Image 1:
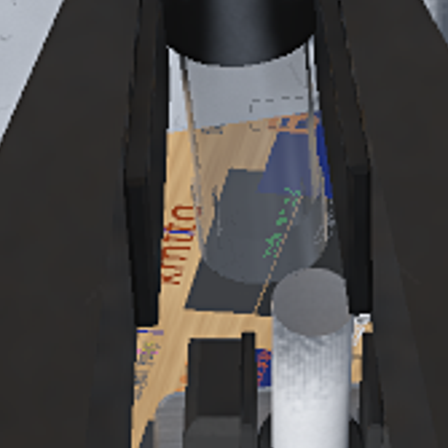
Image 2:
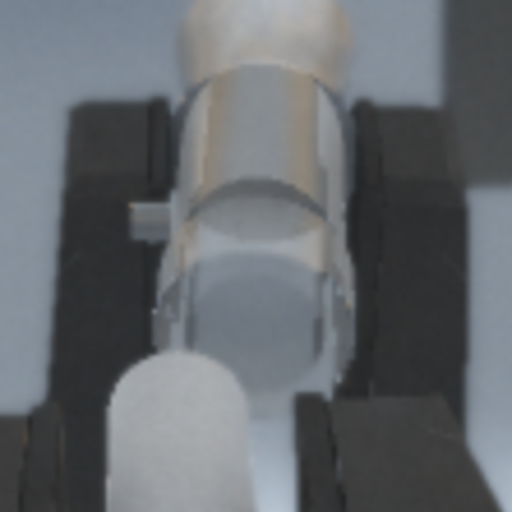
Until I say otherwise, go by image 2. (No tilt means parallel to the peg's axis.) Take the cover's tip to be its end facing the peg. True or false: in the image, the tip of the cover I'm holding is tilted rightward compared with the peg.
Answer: False
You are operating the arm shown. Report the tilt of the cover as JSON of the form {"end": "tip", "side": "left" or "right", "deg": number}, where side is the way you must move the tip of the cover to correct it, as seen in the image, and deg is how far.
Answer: {"end": "tip", "side": "right", "deg": 4}
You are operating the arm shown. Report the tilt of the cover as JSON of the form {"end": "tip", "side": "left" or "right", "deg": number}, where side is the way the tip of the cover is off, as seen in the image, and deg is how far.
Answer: {"end": "tip", "side": "left", "deg": 4}
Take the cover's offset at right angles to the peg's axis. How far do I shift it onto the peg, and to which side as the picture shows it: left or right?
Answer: 6 mm to the left
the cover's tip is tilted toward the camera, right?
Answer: no
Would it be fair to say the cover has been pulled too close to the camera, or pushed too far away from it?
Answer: pulled
